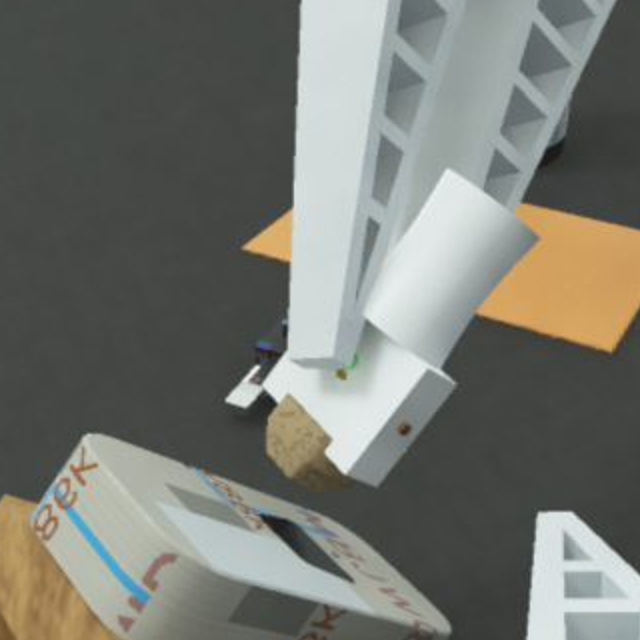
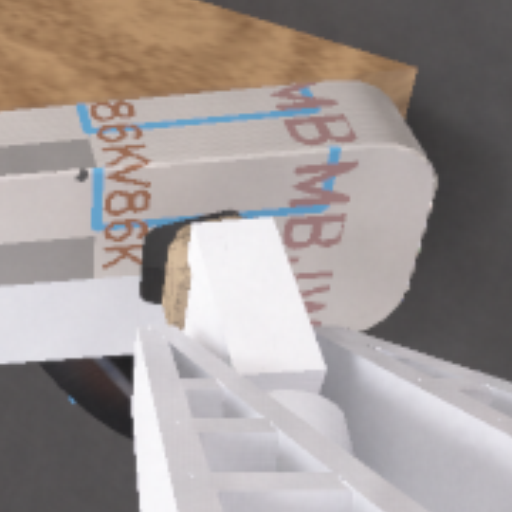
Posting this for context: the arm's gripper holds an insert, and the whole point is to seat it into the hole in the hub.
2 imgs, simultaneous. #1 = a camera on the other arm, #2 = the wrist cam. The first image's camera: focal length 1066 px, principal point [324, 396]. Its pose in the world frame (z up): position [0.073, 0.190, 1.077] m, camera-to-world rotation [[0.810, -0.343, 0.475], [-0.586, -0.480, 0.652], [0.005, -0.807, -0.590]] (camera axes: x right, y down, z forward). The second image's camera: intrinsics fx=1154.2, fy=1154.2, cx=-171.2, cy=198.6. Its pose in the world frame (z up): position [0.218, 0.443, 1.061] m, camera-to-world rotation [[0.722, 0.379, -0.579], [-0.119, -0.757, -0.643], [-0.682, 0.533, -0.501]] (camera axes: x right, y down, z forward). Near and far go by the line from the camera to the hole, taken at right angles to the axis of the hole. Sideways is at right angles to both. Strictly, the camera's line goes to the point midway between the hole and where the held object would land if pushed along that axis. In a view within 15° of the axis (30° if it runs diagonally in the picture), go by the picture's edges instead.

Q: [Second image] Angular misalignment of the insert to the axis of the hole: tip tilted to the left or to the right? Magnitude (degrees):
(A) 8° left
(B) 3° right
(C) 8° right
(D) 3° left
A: B
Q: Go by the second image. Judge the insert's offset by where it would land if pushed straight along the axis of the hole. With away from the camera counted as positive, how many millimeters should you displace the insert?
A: 12 mm
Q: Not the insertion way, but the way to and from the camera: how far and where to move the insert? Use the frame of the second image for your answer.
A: 12 mm farther from the camera
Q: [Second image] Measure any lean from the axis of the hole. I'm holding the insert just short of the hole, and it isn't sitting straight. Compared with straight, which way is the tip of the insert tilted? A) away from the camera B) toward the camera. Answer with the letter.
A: B
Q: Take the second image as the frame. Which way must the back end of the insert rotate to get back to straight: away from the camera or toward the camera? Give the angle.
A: Toward the camera, 4°
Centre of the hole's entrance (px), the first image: [302, 544]
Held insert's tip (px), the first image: [291, 469]
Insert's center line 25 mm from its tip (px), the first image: [368, 368]
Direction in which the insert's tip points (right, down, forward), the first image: [-0.59, 0.79, 0.18]
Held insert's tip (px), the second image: [206, 246]
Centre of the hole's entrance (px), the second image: [188, 263]
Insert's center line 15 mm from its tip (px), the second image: [229, 327]
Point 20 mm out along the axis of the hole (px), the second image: [220, 357]
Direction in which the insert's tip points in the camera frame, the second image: [0.01, -0.71, 0.70]
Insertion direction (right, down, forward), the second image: [0.00, -0.65, 0.76]
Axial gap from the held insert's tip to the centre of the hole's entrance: 9 mm
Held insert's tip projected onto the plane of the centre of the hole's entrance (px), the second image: [191, 205]
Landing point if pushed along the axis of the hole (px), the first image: [265, 508]
